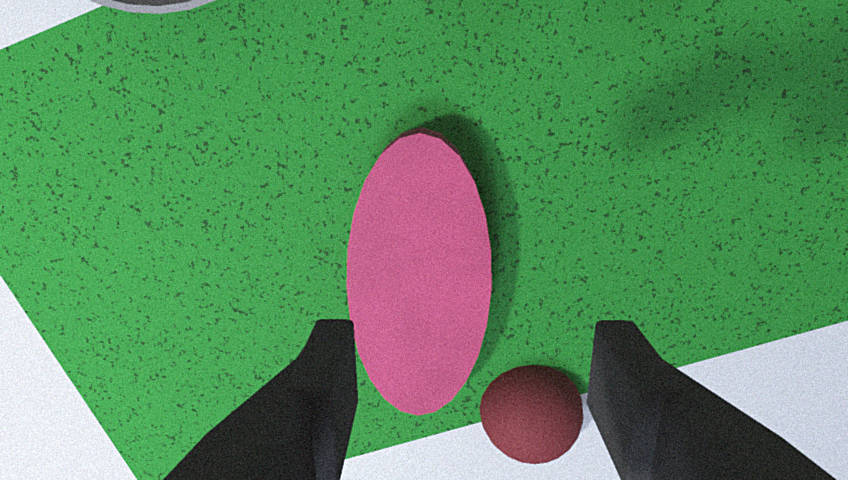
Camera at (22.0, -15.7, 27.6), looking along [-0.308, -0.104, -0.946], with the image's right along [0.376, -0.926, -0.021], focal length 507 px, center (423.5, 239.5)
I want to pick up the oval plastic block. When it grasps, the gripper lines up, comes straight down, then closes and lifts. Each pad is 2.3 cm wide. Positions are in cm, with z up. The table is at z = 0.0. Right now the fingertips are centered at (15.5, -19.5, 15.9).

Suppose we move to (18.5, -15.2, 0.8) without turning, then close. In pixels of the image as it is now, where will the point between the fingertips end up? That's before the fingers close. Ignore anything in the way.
(401, 129)

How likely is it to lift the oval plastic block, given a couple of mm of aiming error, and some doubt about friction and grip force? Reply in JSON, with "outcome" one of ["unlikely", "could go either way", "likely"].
{"outcome": "unlikely"}

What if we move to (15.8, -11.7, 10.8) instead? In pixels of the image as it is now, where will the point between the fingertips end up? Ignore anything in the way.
(257, 196)

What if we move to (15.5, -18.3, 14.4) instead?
(431, 319)

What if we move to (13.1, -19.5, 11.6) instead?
(437, 348)

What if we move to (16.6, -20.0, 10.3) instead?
(487, 258)

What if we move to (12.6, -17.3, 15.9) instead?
(360, 418)

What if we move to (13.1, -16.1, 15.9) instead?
(325, 389)

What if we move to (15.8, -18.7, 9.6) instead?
(446, 257)

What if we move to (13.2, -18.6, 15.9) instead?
(412, 419)
